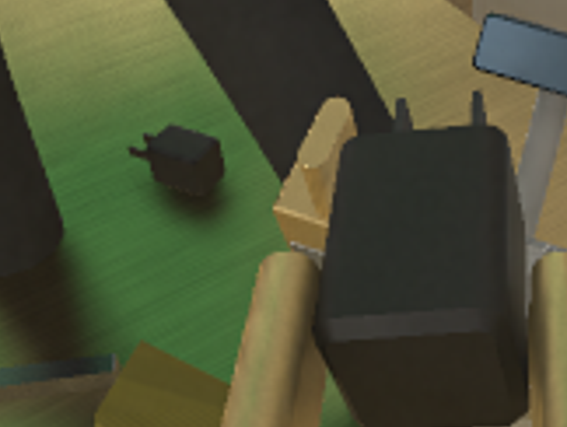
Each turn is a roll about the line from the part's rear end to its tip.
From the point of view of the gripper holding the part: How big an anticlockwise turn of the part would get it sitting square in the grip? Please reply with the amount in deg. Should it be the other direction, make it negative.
-9

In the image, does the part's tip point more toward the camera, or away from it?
away

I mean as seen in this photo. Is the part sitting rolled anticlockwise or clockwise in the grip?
anticlockwise

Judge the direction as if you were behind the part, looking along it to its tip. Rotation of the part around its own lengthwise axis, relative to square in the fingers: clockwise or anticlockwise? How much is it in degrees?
9 degrees anticlockwise
